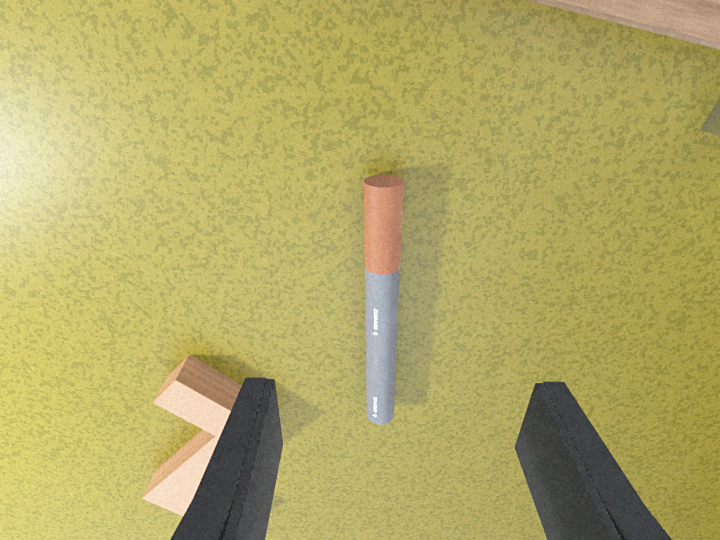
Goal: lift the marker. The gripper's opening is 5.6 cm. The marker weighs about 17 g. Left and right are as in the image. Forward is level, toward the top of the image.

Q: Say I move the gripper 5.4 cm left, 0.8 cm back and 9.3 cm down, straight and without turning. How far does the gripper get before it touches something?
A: All the way
